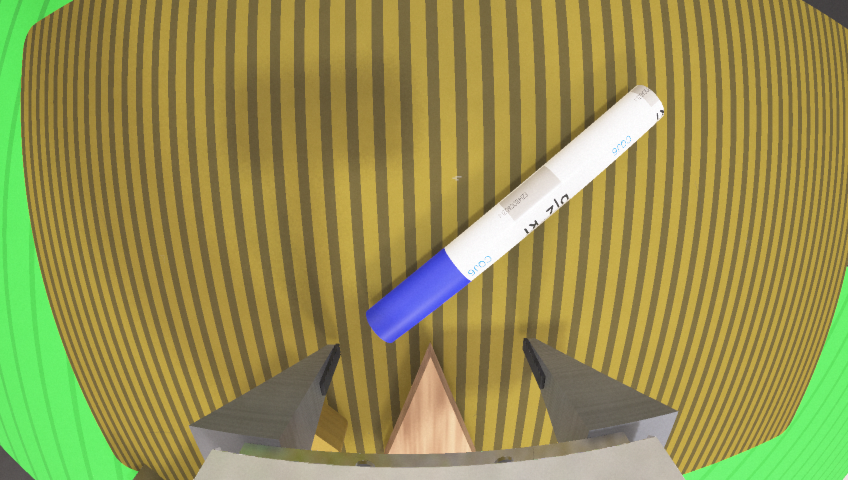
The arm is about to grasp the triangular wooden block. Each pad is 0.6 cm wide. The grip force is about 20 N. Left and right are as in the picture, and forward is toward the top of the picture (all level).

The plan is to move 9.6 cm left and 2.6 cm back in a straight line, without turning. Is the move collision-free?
No.
